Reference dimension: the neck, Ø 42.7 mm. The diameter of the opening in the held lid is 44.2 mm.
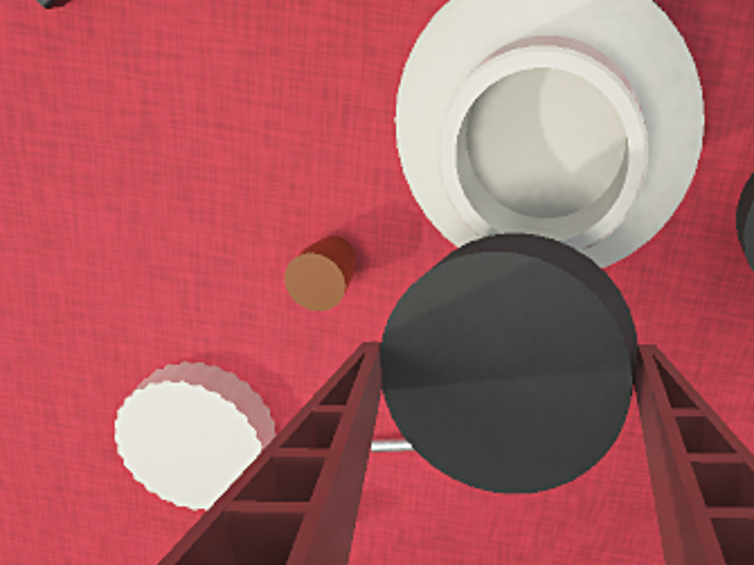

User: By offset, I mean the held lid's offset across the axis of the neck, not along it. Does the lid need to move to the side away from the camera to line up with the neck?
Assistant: No
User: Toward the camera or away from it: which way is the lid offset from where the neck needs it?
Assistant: Away
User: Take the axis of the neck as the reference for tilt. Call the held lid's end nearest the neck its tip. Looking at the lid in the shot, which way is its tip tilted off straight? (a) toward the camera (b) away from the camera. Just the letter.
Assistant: b
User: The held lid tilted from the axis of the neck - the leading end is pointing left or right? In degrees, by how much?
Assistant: Right, 7.8°
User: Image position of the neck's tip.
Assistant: (541, 159)
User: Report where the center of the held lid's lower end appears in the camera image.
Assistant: (519, 350)
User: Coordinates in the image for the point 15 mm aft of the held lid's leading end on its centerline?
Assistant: (504, 375)
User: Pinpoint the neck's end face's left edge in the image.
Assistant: (441, 140)
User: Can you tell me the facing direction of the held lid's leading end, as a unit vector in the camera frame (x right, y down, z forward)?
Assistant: [0.21, -0.37, 0.91]
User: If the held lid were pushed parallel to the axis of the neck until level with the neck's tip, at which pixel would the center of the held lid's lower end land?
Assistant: (524, 322)
